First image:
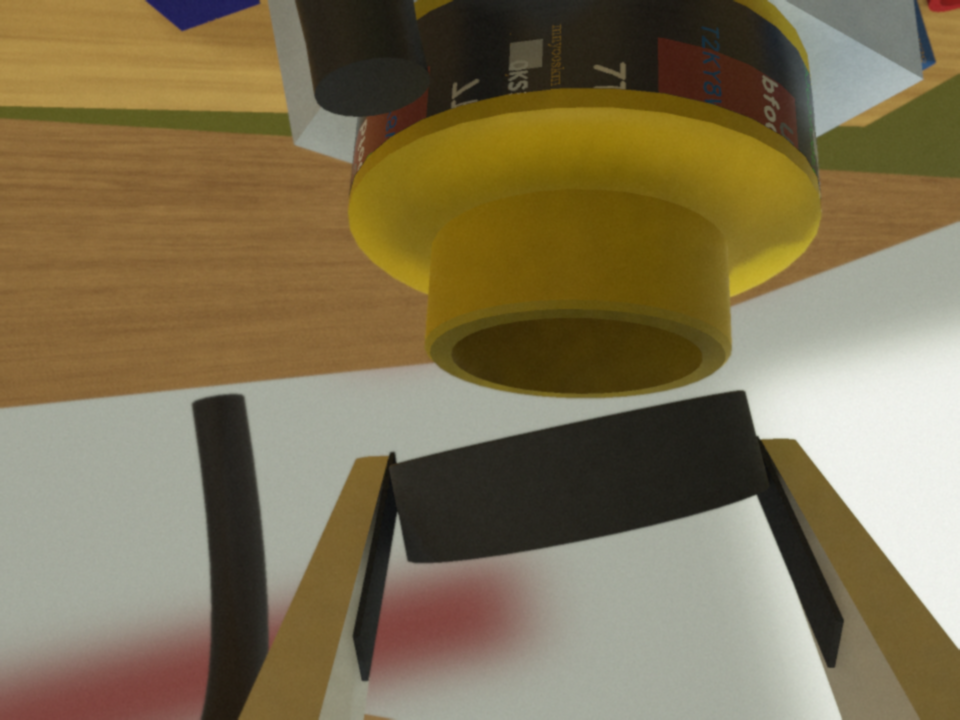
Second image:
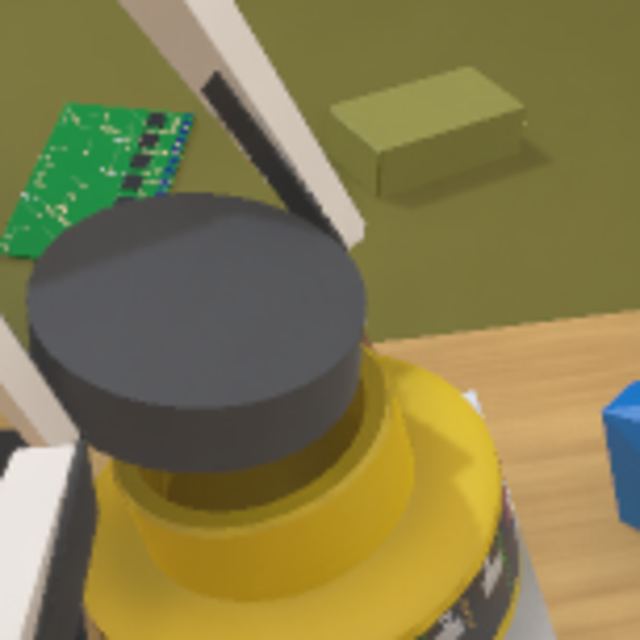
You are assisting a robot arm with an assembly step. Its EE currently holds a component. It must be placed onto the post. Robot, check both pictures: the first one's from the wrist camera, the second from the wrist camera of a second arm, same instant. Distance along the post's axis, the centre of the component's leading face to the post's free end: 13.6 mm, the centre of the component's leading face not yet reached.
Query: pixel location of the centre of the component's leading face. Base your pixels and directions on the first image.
(563, 429)

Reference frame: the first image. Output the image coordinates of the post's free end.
(574, 361)

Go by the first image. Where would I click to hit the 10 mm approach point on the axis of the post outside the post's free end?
(573, 417)

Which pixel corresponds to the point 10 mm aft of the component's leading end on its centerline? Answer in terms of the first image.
(577, 490)

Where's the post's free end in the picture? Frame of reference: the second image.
(247, 419)

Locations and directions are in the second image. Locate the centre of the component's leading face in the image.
(195, 357)

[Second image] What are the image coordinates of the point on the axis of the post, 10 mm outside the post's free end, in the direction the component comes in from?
(232, 379)

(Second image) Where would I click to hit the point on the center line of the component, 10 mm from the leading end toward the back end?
(196, 313)

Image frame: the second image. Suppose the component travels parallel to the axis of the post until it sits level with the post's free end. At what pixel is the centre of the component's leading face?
(217, 411)

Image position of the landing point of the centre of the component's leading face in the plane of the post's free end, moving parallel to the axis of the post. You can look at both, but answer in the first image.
(565, 349)

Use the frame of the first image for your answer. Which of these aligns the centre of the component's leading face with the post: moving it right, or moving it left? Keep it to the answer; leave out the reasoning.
Right

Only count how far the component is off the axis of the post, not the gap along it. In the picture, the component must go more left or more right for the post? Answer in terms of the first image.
More right

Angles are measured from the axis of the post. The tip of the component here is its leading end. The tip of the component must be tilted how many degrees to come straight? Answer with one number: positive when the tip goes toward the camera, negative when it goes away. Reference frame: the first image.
-11.7°

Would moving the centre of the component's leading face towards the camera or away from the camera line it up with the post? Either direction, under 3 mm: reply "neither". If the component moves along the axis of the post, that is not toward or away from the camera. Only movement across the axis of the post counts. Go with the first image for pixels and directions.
Away

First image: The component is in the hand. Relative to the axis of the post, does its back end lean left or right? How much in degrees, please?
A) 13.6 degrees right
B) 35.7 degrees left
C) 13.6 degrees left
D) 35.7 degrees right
A

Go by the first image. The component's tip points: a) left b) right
a

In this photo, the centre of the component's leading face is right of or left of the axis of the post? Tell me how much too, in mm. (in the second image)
Left, 4.4 mm

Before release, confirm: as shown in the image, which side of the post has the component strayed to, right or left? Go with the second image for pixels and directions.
Left
